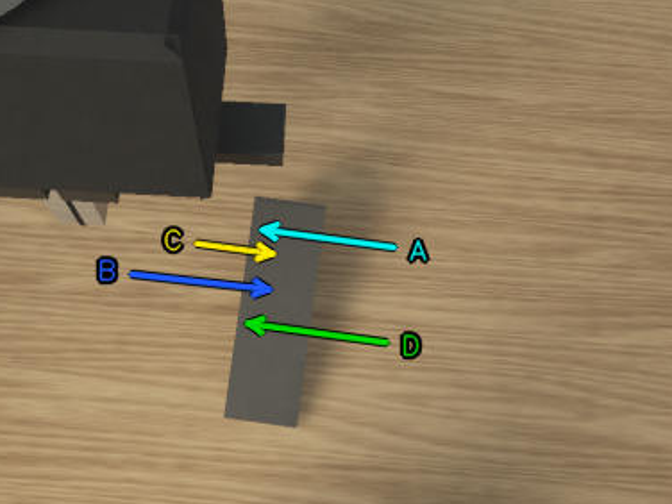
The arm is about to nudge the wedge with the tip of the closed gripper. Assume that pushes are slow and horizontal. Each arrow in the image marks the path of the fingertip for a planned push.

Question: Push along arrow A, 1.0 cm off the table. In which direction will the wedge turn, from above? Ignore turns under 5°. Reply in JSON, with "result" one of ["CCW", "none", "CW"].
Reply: {"result": "CCW"}
